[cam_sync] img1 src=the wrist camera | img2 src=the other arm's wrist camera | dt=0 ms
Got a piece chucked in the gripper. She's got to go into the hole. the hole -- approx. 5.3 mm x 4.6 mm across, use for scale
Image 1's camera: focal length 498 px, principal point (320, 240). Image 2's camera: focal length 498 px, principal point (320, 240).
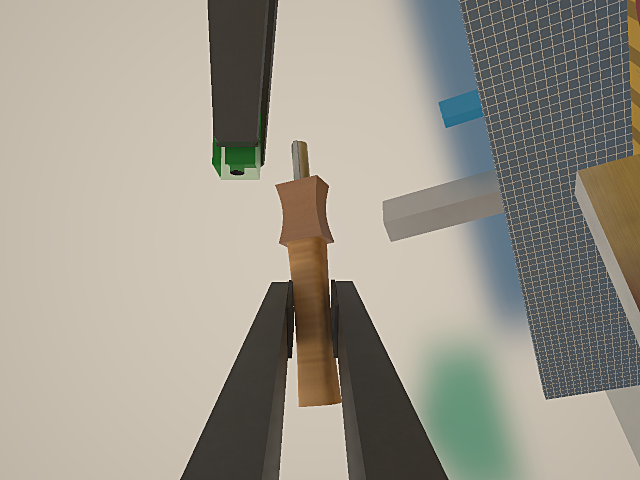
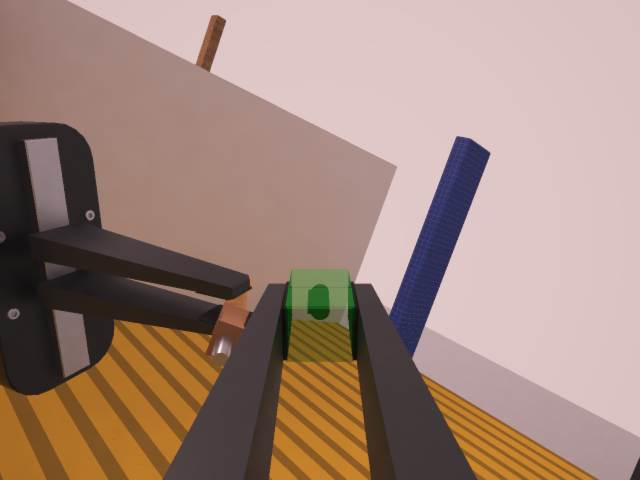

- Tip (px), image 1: (299, 144)
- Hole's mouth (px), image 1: (237, 173)
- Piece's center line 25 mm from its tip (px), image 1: (306, 234)
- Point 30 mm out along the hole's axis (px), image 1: (235, 265)
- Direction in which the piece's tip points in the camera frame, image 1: [-0.09, -0.96, 0.27]
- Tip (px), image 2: (220, 359)
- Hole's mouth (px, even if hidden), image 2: (319, 292)
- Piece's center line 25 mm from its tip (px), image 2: (230, 325)
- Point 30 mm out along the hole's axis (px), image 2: (319, 256)
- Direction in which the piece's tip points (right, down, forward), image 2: [0.07, 0.21, -0.97]
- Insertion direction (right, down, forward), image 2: [0.00, 0.28, -0.96]
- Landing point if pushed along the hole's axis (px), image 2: (219, 362)
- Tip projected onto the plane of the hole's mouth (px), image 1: (299, 139)
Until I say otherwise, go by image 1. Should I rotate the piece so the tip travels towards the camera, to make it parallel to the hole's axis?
Yes
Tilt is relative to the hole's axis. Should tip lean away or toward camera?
toward
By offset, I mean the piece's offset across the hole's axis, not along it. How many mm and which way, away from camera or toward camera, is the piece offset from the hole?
29.1 mm toward the camera.
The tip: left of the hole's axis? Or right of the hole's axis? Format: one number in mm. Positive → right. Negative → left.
17.8
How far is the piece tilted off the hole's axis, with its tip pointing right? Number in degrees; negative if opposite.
-4
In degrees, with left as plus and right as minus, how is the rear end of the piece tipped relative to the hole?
-4°
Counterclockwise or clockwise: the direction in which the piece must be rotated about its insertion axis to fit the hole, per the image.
clockwise
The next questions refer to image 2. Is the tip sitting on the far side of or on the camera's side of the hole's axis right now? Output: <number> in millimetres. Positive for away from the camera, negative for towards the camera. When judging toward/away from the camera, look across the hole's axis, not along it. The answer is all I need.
26.1
